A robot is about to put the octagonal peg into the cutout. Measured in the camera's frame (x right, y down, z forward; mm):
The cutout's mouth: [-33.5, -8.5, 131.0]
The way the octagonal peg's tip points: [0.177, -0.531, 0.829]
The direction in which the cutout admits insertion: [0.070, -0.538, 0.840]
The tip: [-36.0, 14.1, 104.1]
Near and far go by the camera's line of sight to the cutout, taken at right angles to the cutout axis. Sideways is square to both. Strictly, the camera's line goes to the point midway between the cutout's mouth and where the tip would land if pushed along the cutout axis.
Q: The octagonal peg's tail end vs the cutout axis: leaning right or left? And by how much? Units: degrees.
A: 5 deg left
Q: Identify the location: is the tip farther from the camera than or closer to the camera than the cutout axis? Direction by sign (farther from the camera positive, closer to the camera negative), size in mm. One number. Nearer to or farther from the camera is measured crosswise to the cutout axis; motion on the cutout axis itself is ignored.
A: +3.9
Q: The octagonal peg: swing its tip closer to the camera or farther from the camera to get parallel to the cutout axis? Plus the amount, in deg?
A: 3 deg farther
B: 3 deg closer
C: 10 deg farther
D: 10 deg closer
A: A
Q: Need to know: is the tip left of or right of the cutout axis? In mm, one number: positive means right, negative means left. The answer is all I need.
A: +2.4
